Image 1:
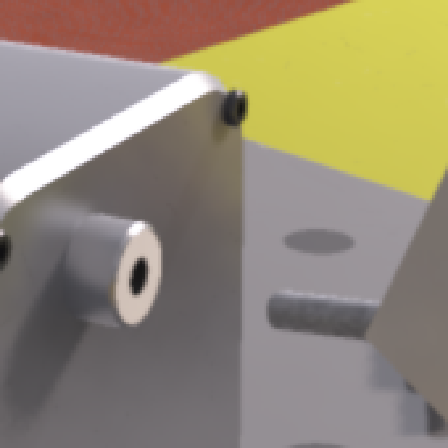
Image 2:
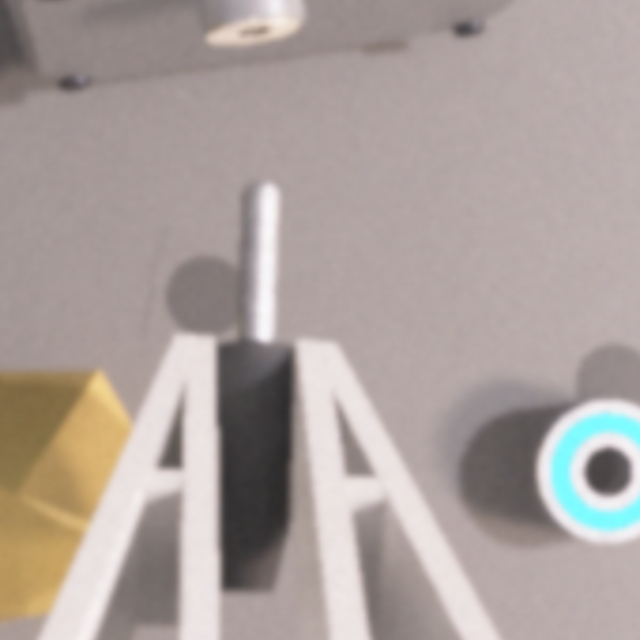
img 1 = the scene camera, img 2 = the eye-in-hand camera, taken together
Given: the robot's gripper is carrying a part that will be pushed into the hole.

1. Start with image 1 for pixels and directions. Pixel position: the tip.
(274, 309)
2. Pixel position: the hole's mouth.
(138, 276)
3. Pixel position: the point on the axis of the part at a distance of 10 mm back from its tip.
(354, 319)
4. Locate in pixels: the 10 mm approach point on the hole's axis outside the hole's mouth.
(223, 293)
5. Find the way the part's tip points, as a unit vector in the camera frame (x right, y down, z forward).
[-0.70, -0.03, 0.71]
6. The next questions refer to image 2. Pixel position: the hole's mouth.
(253, 31)
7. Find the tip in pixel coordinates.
(260, 185)
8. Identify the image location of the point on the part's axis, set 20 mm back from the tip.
(254, 366)
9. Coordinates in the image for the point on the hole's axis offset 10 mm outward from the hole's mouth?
(266, 122)
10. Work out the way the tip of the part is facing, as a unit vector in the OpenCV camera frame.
[0.04, -0.99, 0.16]
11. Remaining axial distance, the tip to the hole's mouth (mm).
16.7 mm
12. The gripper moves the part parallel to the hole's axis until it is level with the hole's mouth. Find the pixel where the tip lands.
(237, 33)
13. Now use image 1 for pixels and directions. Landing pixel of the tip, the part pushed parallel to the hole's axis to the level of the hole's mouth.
(131, 280)
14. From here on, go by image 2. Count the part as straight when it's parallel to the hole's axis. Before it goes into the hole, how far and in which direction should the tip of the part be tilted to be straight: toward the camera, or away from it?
10° toward the camera
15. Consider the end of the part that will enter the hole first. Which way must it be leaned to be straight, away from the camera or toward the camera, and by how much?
Toward the camera, 10°
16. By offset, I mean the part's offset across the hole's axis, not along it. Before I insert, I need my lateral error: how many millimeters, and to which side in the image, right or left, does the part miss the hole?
1.7 mm, left
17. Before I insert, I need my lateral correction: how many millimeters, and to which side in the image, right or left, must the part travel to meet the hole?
1.7 mm, right
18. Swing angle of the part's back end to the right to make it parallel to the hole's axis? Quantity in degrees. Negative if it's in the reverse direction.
+10
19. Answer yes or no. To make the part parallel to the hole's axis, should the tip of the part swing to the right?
no
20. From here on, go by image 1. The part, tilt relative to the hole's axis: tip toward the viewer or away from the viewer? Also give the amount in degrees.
away, 14°
